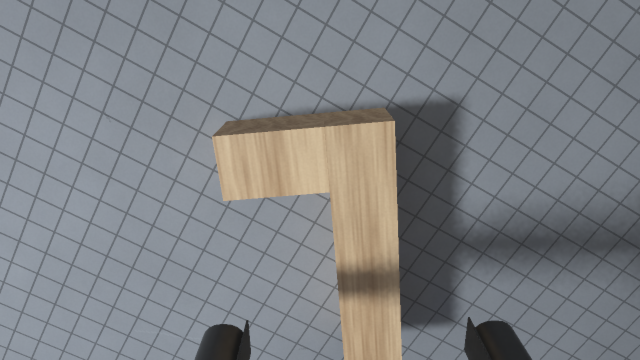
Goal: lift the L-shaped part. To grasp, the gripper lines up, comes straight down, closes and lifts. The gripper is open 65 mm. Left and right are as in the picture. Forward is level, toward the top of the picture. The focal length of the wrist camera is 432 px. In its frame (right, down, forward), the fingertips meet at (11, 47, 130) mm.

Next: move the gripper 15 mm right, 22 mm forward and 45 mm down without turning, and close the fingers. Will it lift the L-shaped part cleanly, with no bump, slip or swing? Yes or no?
Yes

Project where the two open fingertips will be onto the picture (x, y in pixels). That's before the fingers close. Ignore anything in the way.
(303, 209) and (473, 206)

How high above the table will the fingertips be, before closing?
4 mm
